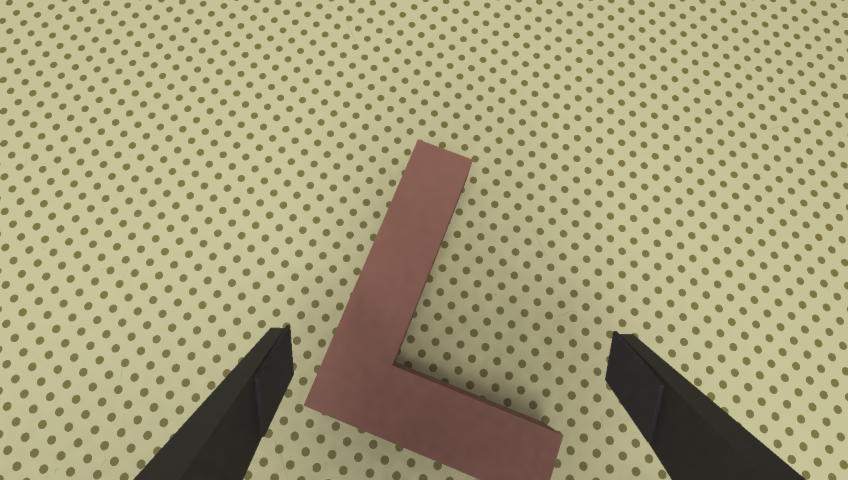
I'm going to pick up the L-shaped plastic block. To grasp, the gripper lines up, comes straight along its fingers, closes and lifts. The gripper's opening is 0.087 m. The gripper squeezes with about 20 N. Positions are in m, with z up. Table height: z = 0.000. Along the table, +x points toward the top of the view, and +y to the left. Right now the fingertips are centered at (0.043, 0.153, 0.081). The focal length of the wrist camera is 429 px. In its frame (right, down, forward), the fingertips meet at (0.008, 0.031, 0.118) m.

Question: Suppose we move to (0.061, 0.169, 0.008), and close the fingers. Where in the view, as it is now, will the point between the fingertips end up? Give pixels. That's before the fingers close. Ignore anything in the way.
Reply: (401, 306)

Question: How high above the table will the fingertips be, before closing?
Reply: 0.008 m

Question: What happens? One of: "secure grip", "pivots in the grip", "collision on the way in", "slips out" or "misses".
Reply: secure grip

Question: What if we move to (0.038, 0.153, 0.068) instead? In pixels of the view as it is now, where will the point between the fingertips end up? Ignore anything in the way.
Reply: (448, 367)
